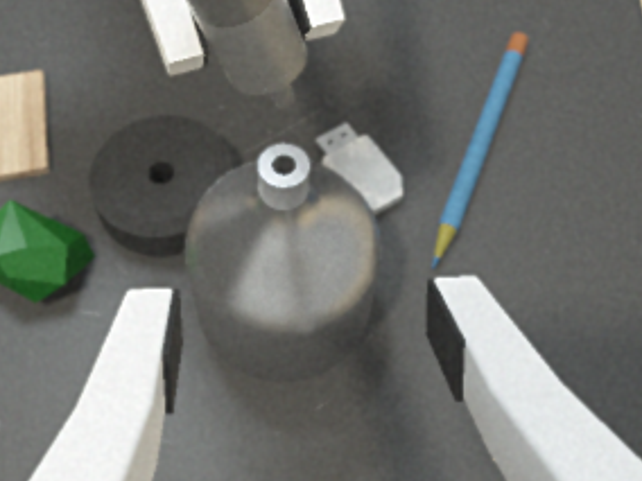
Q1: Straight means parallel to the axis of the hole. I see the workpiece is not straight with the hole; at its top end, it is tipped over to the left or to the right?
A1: It is tipped to the left.
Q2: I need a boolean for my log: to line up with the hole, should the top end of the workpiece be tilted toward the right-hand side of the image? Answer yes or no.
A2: yes
